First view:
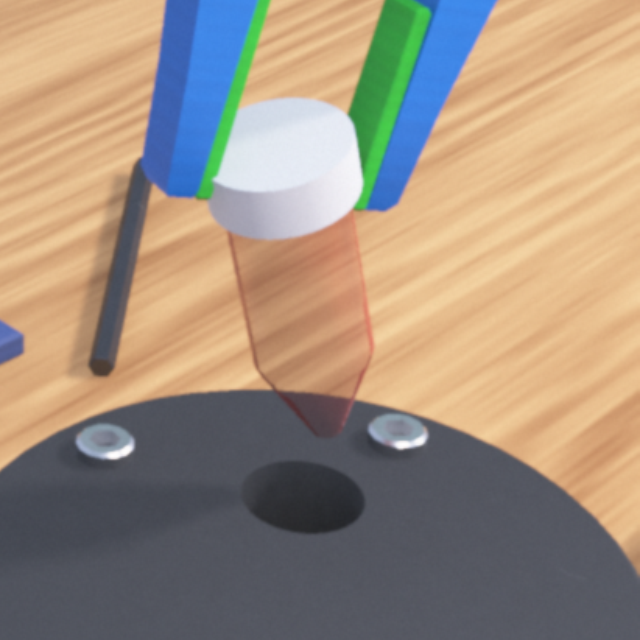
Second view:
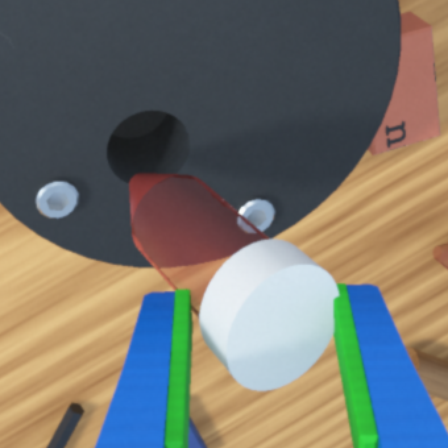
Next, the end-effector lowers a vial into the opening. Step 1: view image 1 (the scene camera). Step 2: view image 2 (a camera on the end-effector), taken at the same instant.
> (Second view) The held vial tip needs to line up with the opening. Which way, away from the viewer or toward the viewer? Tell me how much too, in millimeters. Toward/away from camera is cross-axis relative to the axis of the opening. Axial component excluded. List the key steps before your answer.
The second view: tip at [138, 183], opening at [148, 148]
The first view: tip at [327, 428], opening at [302, 496]
Let g be the gap along the axis, d the offset away from the second view's camera, and s the offset to the right in the second view
s ≈ -3.2 mm
In the second view it looks 4.3 mm out along the axis: 0.5 g + 0.87 d + 0.02 s = 4.3
In the first view it looks 7.8 mm out along the axis: 0.81 g + 0.41 d - 0.41 s = 7.8
Solving: g = 7.7 mm, d = 0.6 mm
Final answer: 0.6 mm toward
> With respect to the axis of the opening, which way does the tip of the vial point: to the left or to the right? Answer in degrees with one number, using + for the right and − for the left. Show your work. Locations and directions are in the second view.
Tip at [138, 183]
30 mm back along its center line: [241, 284]
If it were straight, that would be at [179, 311]
The difference has a component of 67.7 px to the right
At about 8.31 px/mm, that's 67.7 / 8.31 = 8.1 mm
Its tail end leans asin(8.1 / 30) = 16° that way, so its tip points to the left
Final answer: -16
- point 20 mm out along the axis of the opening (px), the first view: [318, 345]
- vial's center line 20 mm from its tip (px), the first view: [302, 291]
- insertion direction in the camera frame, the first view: [0.02, 0.86, 0.51]
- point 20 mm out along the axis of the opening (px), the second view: [173, 216]
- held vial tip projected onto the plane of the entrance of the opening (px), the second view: [131, 158]
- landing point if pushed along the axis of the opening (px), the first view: [321, 484]
